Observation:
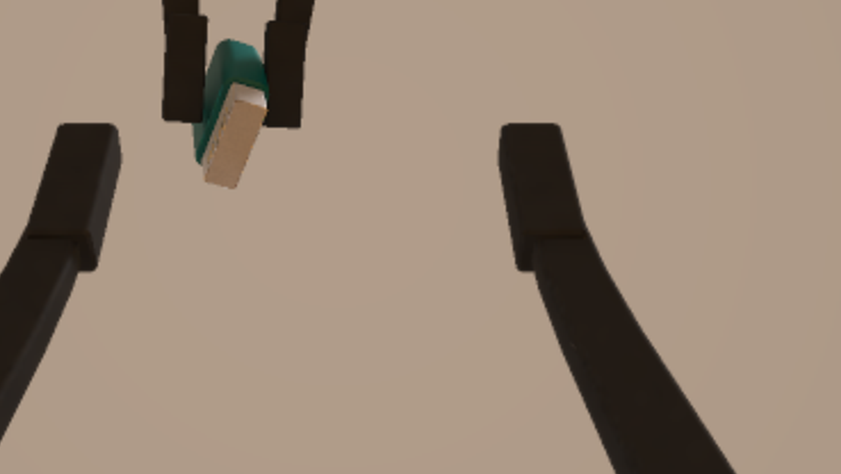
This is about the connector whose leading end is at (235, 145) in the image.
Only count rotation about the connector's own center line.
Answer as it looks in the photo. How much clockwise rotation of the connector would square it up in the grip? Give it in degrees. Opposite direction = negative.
-14
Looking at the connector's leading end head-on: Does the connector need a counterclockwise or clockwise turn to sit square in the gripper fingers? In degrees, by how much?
Counterclockwise, 14°
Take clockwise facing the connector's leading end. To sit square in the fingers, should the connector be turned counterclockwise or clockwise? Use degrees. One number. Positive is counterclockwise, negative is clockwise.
14
